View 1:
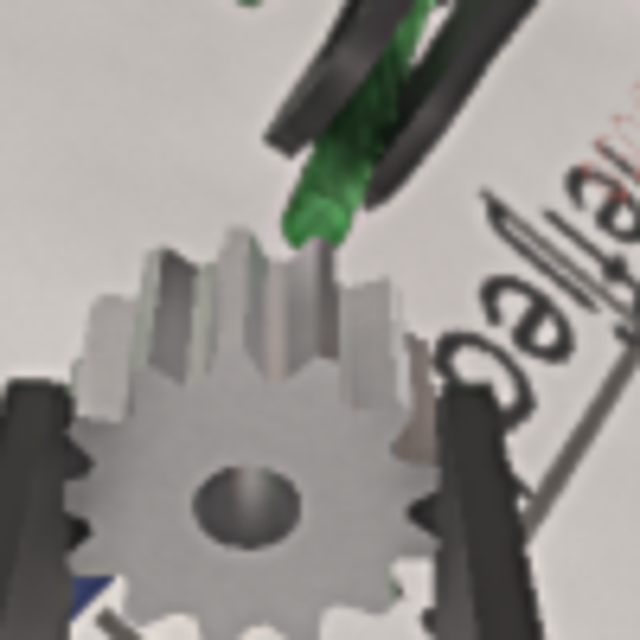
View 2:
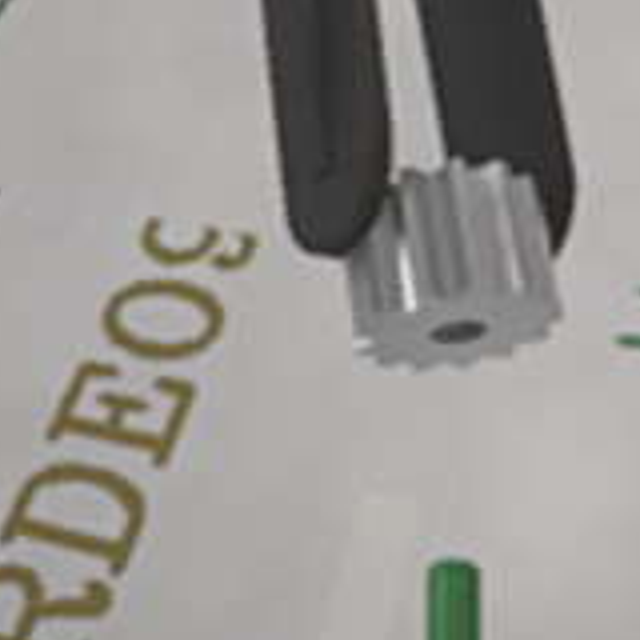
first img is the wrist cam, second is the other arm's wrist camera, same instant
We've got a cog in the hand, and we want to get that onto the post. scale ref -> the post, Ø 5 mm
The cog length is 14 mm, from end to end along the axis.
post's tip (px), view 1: (312, 230)
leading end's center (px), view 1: (252, 378)
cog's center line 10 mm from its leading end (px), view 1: (248, 467)
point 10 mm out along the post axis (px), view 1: (285, 294)
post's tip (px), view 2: (454, 563)
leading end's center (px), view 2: (458, 332)
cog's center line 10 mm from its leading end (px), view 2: (444, 246)
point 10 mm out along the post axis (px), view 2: (455, 467)
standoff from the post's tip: 24.2 mm
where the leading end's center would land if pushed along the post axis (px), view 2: (456, 558)
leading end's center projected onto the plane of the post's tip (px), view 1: (322, 212)
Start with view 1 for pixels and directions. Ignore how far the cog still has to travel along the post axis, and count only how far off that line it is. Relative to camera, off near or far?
Near
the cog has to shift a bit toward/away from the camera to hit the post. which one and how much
away, 1.7 mm
